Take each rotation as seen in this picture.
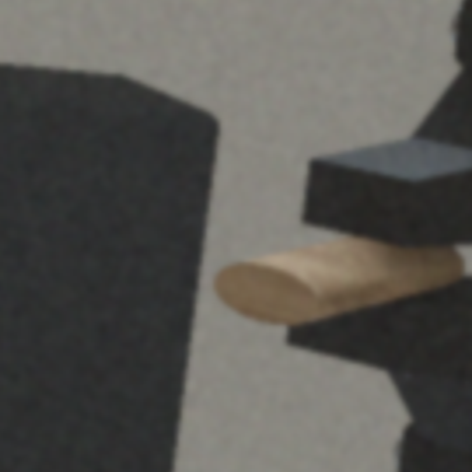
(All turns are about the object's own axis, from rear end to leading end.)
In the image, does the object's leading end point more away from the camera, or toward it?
toward
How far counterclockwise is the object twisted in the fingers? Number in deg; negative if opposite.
-4
